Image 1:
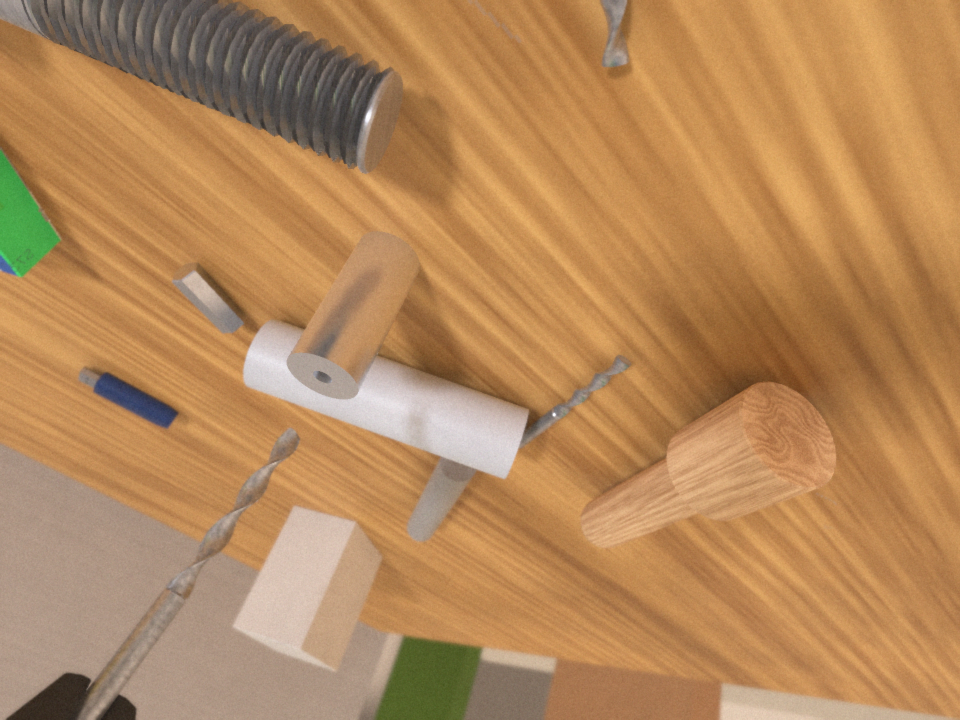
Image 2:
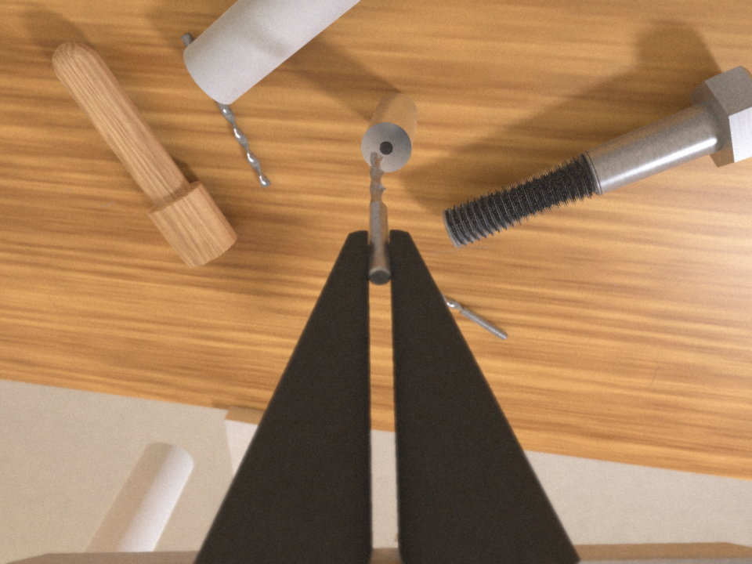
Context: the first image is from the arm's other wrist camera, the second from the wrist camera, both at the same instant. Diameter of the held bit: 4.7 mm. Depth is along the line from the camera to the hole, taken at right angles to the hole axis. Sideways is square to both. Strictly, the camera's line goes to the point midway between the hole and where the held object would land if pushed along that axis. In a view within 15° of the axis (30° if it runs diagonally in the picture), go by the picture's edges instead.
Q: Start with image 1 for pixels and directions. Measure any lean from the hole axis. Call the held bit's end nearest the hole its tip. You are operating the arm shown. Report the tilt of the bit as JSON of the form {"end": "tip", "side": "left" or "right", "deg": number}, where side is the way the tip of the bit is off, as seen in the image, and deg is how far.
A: {"end": "tip", "side": "right", "deg": 7}
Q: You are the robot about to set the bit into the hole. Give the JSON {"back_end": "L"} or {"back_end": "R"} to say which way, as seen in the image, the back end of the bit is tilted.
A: {"back_end": "L"}
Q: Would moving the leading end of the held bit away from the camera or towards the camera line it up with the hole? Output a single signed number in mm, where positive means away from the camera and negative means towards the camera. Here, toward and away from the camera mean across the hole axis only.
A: -2.6
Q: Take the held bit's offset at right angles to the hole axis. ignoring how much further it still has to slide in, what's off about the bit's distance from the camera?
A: it's too far
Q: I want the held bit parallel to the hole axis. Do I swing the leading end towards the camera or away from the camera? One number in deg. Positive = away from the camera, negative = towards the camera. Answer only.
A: -2
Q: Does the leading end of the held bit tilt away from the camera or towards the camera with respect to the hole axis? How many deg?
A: Away, 2°
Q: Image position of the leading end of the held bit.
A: (294, 434)
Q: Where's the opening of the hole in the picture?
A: (322, 377)
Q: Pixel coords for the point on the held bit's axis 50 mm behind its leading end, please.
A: (132, 652)
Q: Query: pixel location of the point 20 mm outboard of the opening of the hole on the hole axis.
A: (282, 449)
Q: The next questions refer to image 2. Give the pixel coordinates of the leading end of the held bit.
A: (377, 156)
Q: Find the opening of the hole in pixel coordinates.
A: (386, 148)
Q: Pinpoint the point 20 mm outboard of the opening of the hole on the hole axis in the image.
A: (379, 169)
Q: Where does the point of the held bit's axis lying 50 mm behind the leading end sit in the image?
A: (378, 229)
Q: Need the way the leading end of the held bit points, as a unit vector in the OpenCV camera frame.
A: [-0.01, -0.58, 0.81]
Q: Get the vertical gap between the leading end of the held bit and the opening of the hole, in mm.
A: 14.7 mm
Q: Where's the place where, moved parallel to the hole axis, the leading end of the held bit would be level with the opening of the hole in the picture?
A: (382, 141)
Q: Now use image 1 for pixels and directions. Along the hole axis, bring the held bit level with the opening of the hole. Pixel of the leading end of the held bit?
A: (322, 382)
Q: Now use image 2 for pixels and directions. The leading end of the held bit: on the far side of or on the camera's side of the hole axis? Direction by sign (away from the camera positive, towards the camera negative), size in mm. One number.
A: -1.7
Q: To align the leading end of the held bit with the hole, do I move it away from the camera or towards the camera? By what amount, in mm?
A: Away, 1.7 mm
